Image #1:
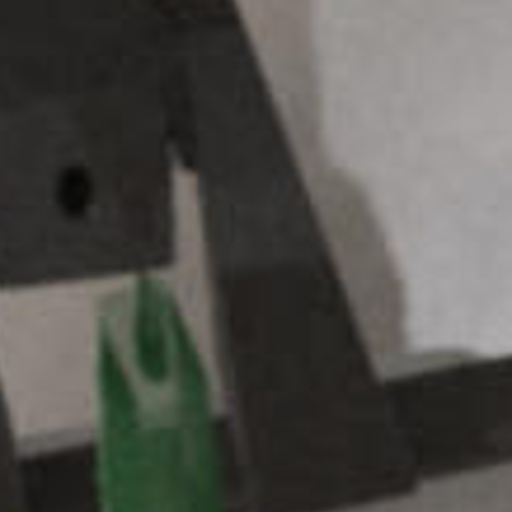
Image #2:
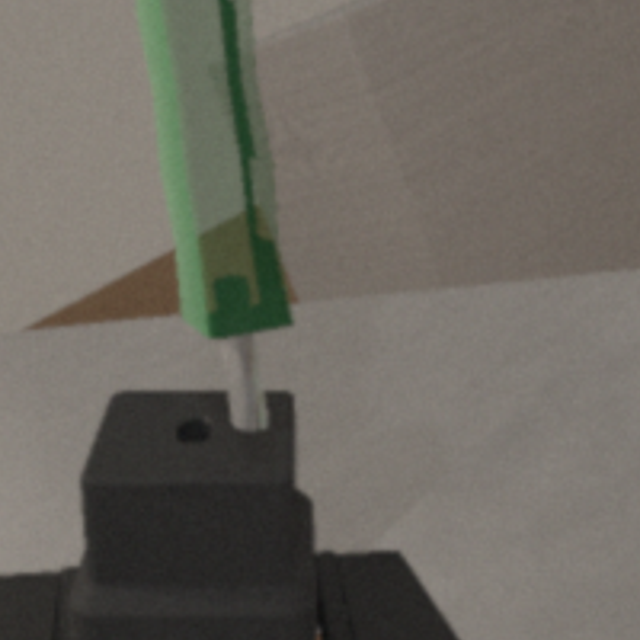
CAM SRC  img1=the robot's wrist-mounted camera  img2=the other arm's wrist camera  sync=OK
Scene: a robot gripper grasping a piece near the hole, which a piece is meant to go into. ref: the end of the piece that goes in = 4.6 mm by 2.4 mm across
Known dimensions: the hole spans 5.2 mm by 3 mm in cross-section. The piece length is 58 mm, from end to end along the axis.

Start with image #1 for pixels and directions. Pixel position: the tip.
[148, 295]

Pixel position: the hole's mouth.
[77, 193]

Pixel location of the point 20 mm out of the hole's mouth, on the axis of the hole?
[112, 335]

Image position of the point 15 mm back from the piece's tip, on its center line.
[155, 390]

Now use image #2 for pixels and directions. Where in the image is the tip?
[250, 423]

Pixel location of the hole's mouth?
[194, 429]

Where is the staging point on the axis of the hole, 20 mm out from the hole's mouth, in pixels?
[185, 183]

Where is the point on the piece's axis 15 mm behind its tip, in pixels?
[221, 219]

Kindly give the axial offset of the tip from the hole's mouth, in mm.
4.0 mm

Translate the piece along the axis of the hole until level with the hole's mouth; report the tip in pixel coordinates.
[251, 474]

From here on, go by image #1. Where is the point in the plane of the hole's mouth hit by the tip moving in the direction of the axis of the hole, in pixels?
[140, 268]

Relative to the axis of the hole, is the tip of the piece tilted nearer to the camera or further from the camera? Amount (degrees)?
Further, 7.8°

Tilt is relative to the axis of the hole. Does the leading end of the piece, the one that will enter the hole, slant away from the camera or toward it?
away

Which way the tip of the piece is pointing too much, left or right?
It points too much to the right.

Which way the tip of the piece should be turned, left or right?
It should be turned to the left.

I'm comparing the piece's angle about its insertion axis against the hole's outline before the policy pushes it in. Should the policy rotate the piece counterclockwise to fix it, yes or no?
No.

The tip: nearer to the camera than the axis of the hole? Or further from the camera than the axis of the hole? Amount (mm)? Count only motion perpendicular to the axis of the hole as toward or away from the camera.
Further, 9.0 mm

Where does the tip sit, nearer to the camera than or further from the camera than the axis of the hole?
Further

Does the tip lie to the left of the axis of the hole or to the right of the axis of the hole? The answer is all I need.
Right

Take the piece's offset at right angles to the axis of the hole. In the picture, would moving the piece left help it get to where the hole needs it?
Yes

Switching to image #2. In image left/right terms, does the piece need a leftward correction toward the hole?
Yes

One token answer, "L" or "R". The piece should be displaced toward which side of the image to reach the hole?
L

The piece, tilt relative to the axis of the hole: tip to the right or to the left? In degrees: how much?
Right, 6.2°

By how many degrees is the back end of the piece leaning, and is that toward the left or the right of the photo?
6.2°, toward the left.
